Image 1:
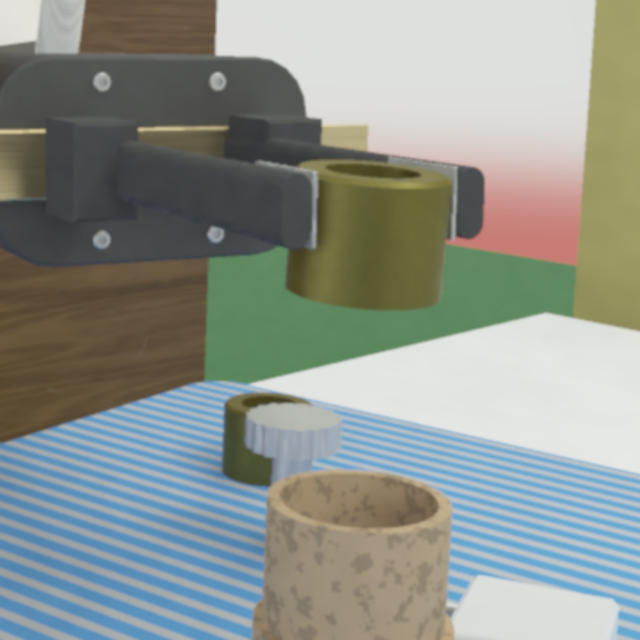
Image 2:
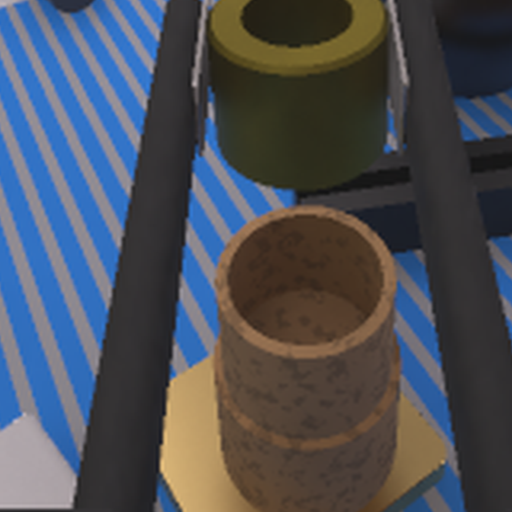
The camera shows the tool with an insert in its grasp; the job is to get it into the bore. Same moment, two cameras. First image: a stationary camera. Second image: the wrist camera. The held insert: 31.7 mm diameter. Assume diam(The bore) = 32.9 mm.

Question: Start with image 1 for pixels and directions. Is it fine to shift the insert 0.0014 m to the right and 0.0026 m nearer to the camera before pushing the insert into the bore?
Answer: No. Tilt the insert's top 2 degrees to the left, pivoting on its bottom. Then make that move, and push it straight in.
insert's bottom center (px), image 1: (362, 291)
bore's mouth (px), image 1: (359, 499)
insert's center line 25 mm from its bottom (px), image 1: (373, 171)
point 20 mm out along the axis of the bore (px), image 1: (363, 405)
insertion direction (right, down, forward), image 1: [-0.03, 0.99, 0.14]
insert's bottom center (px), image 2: (302, 128)
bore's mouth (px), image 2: (305, 275)
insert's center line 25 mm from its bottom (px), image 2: (297, 14)
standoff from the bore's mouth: 0.0433 m
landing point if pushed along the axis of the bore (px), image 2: (305, 287)
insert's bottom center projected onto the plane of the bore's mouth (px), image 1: (352, 494)
